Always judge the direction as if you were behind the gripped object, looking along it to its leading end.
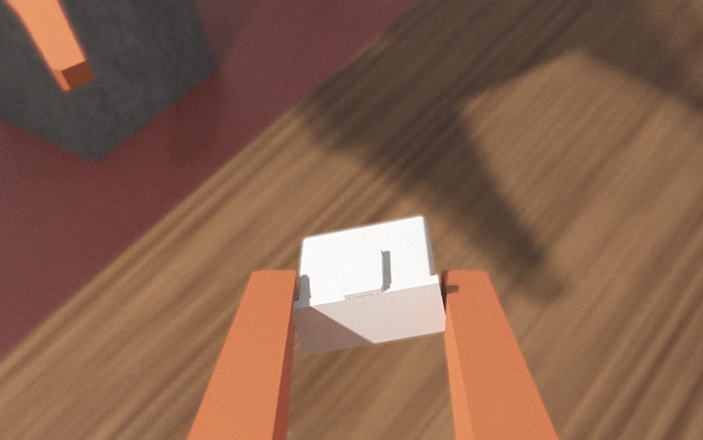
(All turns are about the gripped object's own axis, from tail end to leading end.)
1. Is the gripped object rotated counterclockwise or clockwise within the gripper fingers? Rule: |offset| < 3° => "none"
counterclockwise

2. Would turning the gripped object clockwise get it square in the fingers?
yes
